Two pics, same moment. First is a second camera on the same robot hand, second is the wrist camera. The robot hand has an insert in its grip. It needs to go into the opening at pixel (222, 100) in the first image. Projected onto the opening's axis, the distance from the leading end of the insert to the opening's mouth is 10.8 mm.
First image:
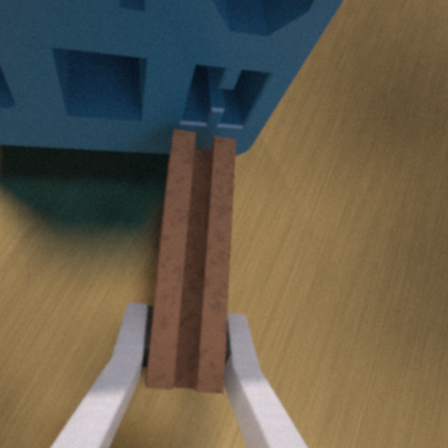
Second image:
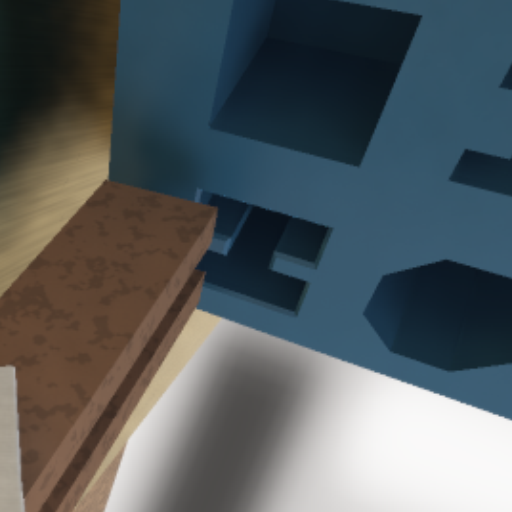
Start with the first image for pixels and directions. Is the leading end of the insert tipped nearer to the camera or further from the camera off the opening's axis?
Further
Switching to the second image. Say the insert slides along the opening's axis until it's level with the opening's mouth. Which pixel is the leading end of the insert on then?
(171, 213)
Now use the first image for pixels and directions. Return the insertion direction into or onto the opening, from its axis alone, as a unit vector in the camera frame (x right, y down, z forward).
[-0.07, -0.97, 0.22]
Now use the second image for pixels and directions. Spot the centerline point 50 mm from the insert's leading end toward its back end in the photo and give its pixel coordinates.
(55, 376)
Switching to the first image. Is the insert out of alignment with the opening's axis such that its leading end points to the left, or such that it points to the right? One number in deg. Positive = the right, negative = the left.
8.5
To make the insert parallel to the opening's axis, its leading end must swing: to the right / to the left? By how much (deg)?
Left, 8.5°
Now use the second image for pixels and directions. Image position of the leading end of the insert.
(153, 242)
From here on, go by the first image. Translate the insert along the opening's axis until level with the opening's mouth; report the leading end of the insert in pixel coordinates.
(197, 133)
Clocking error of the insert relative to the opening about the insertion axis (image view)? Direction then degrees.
CCW 3.2 deg
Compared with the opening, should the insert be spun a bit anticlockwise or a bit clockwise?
clockwise
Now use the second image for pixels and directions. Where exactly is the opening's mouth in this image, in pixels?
(248, 255)
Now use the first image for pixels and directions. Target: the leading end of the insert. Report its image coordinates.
(199, 153)
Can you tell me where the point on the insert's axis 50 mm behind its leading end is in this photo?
(190, 259)
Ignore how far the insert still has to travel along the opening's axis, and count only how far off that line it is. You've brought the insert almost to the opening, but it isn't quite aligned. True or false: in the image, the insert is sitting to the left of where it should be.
True
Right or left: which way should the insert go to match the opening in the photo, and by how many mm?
Right, 12 mm
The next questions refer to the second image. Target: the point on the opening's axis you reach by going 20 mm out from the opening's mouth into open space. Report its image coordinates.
(218, 313)
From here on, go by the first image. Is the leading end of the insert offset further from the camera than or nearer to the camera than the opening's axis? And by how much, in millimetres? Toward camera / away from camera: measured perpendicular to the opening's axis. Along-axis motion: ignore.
Further, 17 mm
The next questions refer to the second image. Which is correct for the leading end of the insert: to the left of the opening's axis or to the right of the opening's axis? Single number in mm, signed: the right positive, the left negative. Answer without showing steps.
-21
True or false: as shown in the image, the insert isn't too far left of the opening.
False
